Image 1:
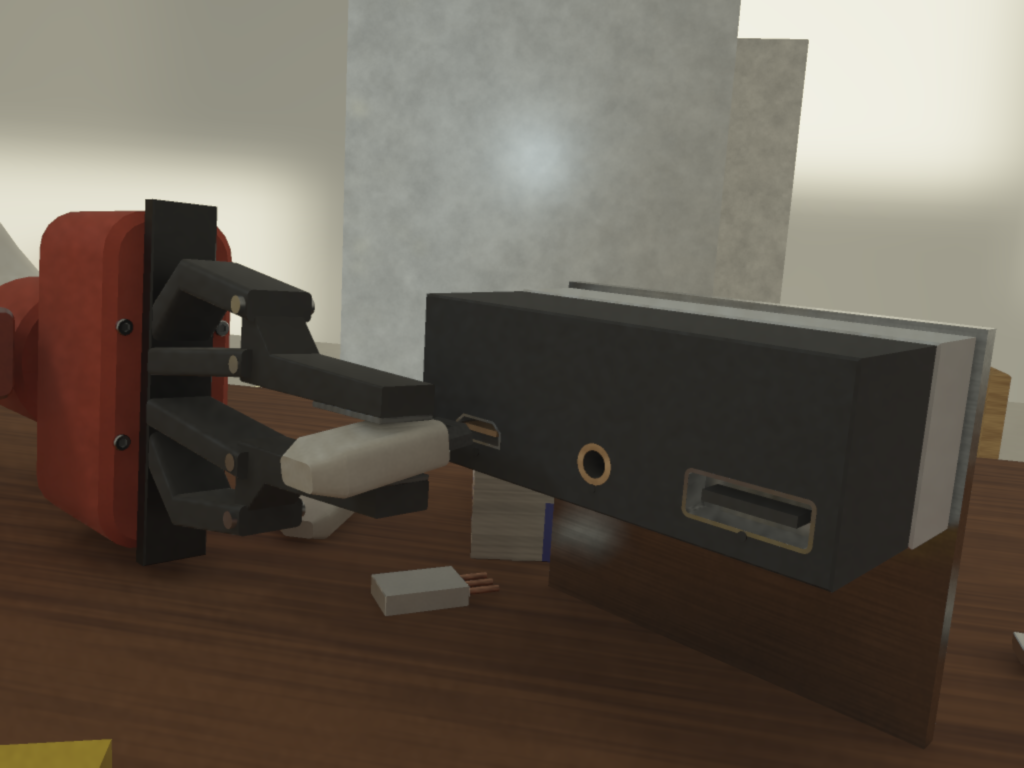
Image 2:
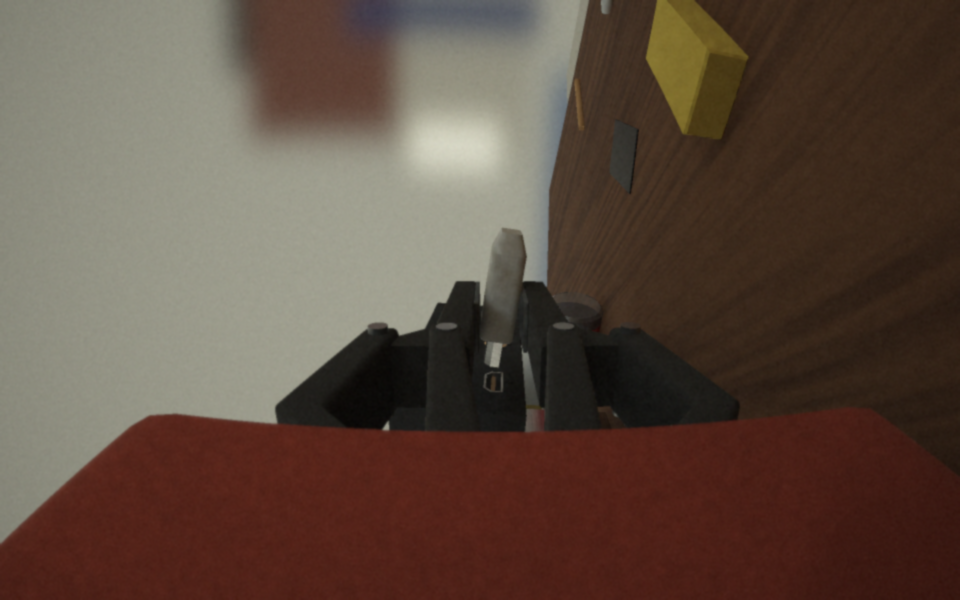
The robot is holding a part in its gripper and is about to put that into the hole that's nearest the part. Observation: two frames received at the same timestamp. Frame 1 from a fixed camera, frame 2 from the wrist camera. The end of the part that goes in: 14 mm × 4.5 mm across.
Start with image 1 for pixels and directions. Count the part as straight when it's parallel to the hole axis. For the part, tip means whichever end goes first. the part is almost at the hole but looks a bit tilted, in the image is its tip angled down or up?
its tip is angled up.

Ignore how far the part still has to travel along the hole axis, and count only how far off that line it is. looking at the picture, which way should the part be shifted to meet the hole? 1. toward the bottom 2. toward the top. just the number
1

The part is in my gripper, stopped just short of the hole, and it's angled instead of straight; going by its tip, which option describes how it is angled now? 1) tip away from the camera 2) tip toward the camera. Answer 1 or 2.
2

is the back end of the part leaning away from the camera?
yes

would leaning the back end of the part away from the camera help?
no
